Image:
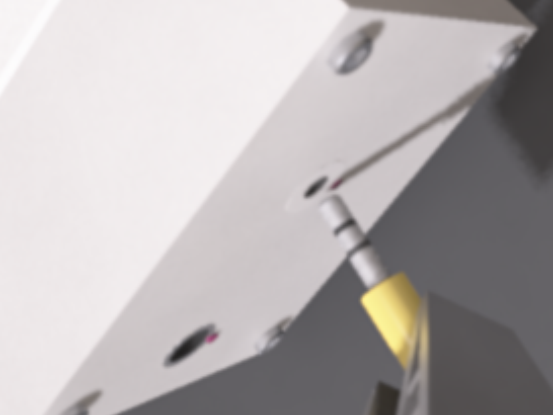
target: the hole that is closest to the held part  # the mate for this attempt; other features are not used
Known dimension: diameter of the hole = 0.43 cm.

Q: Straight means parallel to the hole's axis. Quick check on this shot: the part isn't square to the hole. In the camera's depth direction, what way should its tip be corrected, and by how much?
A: Away from the camera, 5°
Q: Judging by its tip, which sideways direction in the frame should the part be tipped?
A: Left
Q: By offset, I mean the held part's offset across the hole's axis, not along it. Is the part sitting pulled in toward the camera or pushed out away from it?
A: Pushed out away from the camera, 3.4 mm.
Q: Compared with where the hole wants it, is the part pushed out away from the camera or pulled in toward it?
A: Pushed out
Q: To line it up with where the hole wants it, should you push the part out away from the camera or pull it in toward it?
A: Pull in
